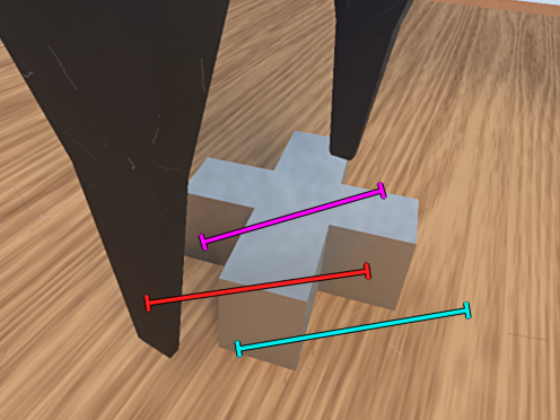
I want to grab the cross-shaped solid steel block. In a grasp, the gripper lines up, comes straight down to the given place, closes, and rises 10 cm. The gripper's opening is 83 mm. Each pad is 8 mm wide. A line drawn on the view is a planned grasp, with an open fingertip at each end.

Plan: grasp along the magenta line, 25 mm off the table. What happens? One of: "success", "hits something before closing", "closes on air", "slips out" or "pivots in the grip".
success
